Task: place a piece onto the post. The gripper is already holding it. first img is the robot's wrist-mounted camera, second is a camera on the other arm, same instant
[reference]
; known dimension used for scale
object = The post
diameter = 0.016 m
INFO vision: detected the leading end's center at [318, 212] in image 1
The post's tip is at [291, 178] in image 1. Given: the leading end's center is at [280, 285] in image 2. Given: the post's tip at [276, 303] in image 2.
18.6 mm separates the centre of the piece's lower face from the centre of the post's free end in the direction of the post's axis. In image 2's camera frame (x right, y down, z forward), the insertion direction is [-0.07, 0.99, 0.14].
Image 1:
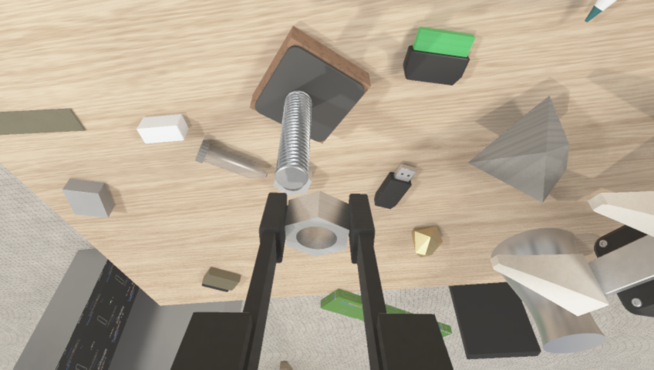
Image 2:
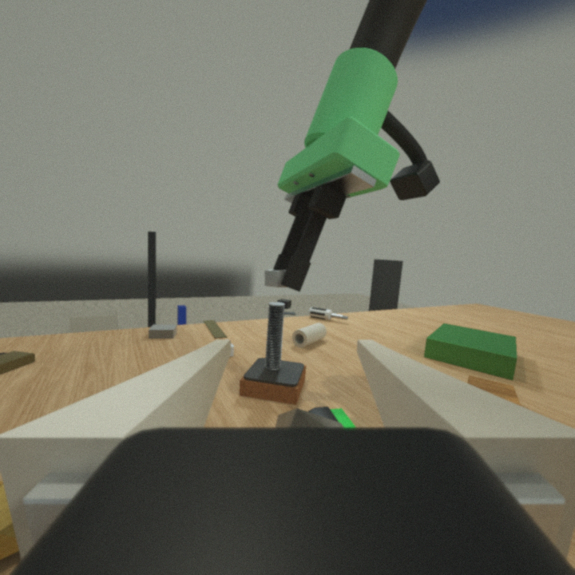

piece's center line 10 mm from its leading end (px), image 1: [317, 231]
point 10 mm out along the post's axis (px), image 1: [290, 194]
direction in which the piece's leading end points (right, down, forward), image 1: [0.04, -0.75, 0.66]
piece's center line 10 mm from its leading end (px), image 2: [281, 274]
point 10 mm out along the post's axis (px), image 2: [277, 293]
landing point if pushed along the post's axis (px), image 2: [279, 306]
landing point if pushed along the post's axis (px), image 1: [318, 181]
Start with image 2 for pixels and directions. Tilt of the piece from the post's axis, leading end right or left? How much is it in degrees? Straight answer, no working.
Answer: 2.2 degrees right
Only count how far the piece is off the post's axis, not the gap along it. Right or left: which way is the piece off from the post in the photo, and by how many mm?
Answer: Right, 2.8 mm
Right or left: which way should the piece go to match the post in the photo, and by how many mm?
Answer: Left, 2.8 mm
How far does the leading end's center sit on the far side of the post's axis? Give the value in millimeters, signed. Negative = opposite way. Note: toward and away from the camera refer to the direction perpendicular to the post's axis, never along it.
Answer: -12.6
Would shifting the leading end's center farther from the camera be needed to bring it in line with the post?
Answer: yes
